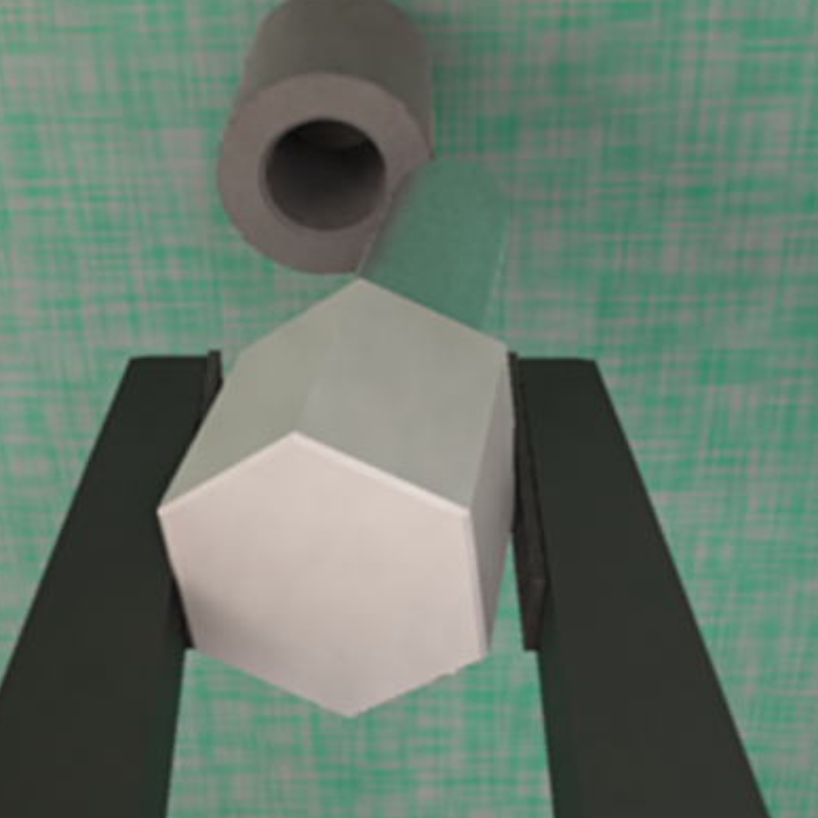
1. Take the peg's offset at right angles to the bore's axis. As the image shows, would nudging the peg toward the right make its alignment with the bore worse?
Yes

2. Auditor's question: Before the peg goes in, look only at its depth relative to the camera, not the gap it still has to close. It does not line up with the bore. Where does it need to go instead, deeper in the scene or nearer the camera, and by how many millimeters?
Deeper in the scene, 2.0 mm

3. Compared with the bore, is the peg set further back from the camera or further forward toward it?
Further forward

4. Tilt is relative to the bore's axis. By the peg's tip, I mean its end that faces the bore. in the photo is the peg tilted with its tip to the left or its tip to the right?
right
